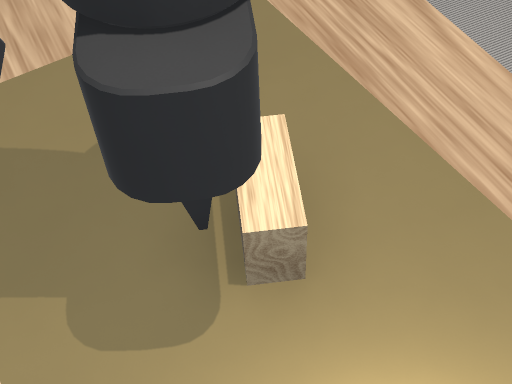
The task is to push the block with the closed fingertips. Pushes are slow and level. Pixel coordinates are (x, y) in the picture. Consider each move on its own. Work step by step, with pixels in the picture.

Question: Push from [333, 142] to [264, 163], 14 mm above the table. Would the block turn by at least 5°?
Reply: Center of mass: [266, 198]
Looking along the push, its line passes 30 mm right of the center of mass.
Pushing on the right turns it counterclockwise.
Answer: Yes

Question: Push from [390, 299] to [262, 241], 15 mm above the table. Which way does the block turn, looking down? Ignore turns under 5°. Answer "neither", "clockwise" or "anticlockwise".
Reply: Center of mass: [266, 198]
Looking along the push, its line passes 19 mm left of the center of mass.
Pushing on the left turns it clockwise.
Answer: clockwise
